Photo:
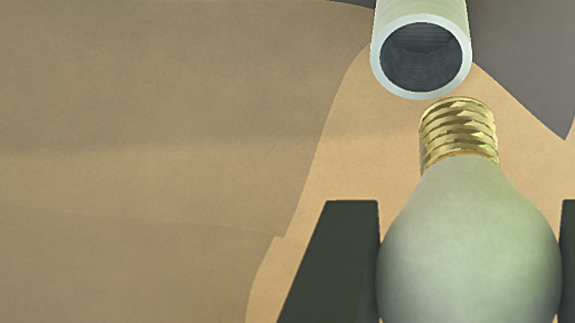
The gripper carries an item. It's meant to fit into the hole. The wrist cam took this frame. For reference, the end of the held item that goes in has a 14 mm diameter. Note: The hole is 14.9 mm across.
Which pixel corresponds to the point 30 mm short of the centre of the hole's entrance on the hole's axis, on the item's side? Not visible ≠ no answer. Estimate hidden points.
(421, 170)
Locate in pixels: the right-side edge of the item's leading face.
(492, 118)
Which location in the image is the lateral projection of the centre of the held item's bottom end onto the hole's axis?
(421, 69)
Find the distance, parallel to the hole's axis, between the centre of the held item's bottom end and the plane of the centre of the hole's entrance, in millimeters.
3.8 mm
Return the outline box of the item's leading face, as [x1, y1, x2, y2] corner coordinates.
[419, 94, 492, 145]
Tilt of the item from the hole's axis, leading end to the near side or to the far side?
near side
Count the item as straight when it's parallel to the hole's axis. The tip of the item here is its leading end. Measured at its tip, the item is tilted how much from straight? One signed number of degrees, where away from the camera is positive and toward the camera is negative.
-10°
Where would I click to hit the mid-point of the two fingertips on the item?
(470, 248)
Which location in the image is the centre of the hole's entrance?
(421, 58)
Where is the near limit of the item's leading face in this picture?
(455, 94)
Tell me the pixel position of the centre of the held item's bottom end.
(456, 120)
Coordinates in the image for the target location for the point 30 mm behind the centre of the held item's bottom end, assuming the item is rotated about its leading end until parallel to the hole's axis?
(466, 246)
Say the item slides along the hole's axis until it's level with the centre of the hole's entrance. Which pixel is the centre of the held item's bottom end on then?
(455, 108)
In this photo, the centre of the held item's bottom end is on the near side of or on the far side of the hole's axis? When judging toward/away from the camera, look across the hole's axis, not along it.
far side
